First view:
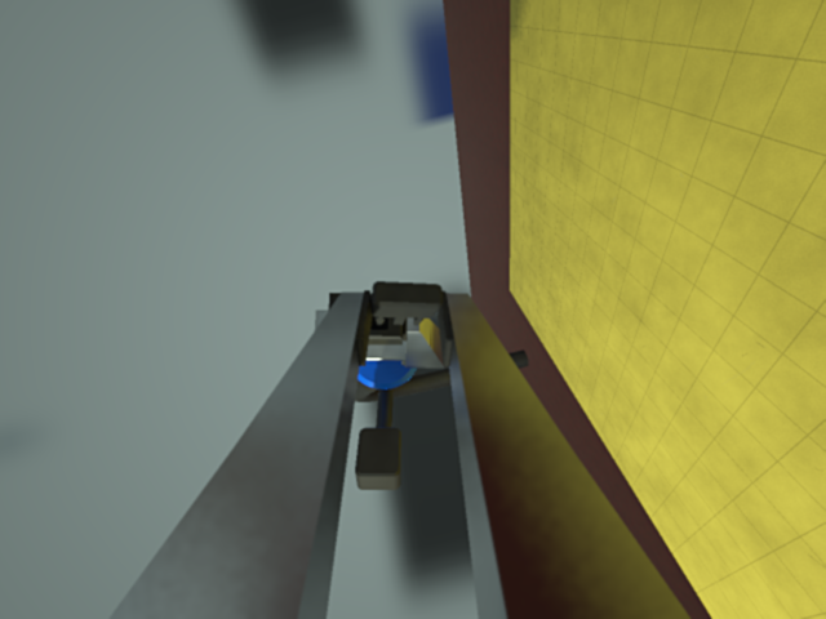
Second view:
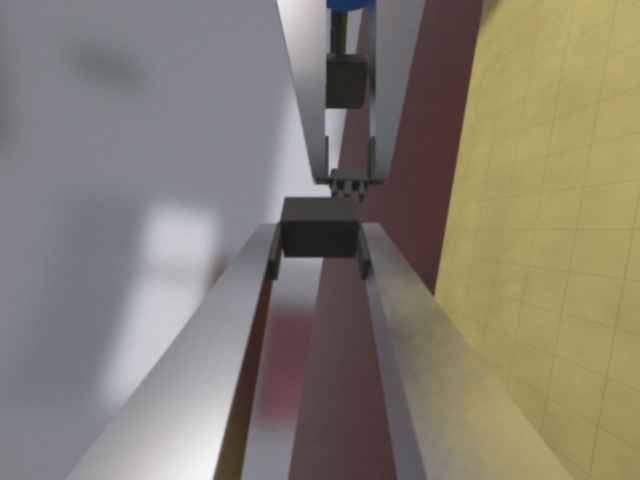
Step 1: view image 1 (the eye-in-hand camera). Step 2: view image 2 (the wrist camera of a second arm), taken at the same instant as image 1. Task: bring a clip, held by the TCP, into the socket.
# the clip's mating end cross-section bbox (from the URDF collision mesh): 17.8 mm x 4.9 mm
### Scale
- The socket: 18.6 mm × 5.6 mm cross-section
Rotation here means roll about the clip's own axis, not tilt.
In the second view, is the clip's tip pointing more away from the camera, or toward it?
Toward

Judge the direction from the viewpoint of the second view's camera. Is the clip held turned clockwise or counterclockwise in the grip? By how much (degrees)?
0 deg
